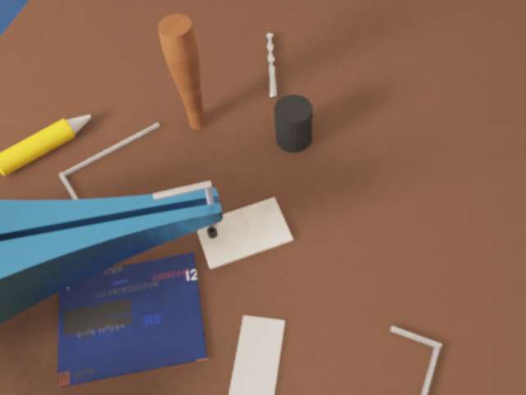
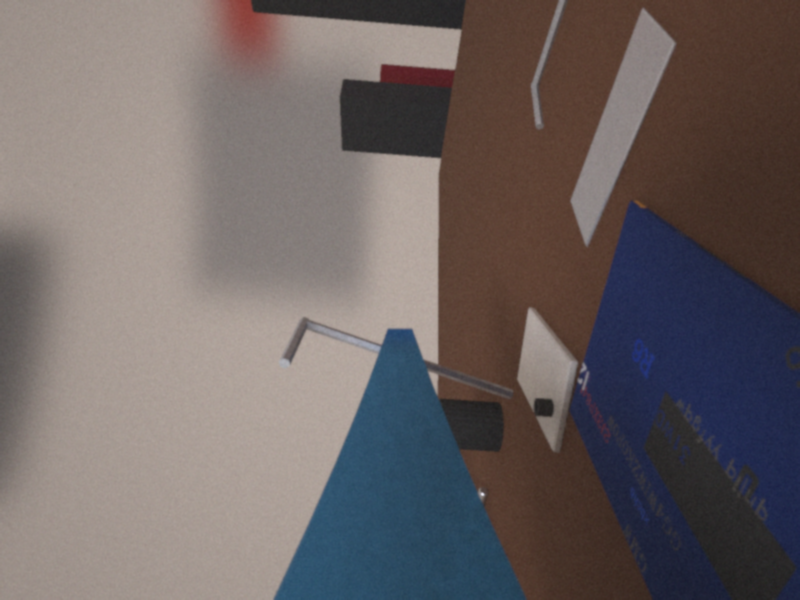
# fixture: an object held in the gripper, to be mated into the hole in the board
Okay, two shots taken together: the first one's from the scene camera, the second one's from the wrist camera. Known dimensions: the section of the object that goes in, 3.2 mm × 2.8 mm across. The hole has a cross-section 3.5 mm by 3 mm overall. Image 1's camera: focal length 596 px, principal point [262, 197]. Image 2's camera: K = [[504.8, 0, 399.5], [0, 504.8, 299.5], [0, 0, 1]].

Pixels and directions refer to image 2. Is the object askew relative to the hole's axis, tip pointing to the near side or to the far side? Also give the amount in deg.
Far side, 8°
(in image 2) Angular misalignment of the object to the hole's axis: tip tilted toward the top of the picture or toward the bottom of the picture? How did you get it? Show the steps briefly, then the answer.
Tip at [511, 394]
50 mm back along its center line: [368, 345]
If it were straight, that would be at [359, 384]
The difference has a component of 38.6 px toward the top of the picture
At about 3.12 px/mm, that's 38.6 / 3.12 = 12.4 mm
Its back end leans asin(12.4 / 50) = 14° that way, so its tip points toward the bottom of the picture
Answer: Down
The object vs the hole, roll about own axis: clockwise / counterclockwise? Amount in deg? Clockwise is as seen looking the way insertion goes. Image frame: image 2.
Unclear from this view: probably between 24° clockwise and 21° counterclockwise. I'd look again from closer, or from another side.
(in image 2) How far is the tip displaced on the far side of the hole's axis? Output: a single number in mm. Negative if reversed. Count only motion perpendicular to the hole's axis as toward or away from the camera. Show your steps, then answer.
Image 2: tip at [511, 394], hole at [536, 406]
Image 1: tip at [215, 225], hole at [211, 230]
Let g be the gap along the axis, d the offset away from image 2's camera, and s the offset downward in image 2
s ≈ -3.4 mm
In image 2 it looks 7.9 mm out along the axis: 0.96 g + 0.29 d = 7.9
In image 1 it looks 2.5 mm across the axis (right is positive): 0.85 d - 0.52 s = 2.5
Solving: g = 8.0 mm, d = 0.9 mm
Answer: 0.9
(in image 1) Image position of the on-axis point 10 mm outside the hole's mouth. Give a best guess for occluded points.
[209, 221]
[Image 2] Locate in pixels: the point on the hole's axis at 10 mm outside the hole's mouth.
[505, 404]
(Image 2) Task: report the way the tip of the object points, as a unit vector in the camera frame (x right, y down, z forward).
[0.94, 0.33, 0.11]
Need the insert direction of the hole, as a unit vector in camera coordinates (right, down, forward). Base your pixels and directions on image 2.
[1.00, 0.07, 0.02]
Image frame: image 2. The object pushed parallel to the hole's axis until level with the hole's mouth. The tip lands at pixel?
[535, 396]
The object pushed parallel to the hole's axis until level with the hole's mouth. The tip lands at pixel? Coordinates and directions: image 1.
[216, 232]
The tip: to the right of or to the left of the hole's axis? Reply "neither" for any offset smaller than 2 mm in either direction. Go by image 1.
Right
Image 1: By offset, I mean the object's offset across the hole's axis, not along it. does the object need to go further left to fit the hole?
yes
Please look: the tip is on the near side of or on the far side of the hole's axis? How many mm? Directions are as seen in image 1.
Near side, 2.5 mm
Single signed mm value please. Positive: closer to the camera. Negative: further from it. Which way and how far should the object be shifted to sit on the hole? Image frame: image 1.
-2.5
